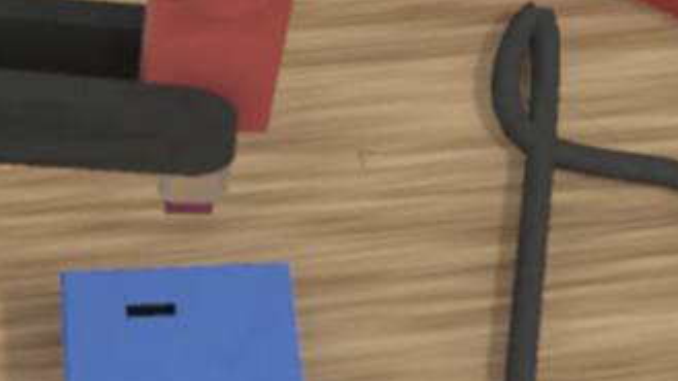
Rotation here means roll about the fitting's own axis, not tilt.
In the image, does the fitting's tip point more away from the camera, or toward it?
Away
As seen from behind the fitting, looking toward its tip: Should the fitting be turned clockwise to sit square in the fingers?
Yes
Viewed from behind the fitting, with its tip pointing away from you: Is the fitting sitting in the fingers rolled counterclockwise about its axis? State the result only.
Yes
